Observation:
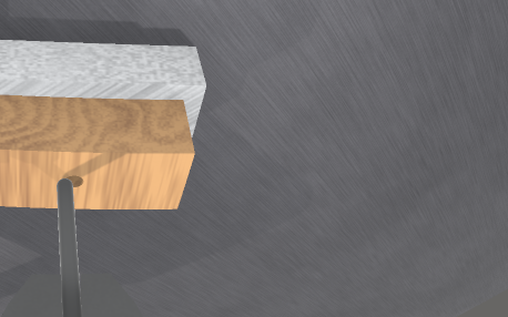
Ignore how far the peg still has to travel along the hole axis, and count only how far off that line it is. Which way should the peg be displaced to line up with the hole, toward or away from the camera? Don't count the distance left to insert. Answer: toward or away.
away
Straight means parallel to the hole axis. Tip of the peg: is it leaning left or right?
Left.
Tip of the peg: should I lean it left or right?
Right.
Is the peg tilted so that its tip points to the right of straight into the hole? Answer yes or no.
no
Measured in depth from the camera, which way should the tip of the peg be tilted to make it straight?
Toward the camera
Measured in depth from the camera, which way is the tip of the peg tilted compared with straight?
Away from the camera
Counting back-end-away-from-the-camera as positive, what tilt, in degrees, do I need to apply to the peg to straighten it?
3 degrees
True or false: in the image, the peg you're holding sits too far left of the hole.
True
